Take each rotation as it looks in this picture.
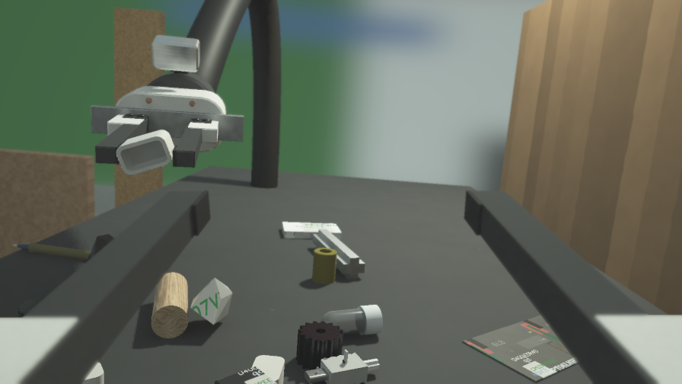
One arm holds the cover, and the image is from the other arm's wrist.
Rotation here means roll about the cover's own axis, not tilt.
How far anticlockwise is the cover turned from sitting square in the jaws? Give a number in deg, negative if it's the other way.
20
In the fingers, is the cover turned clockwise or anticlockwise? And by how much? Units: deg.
anticlockwise, 20 degrees
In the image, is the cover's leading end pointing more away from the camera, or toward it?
toward
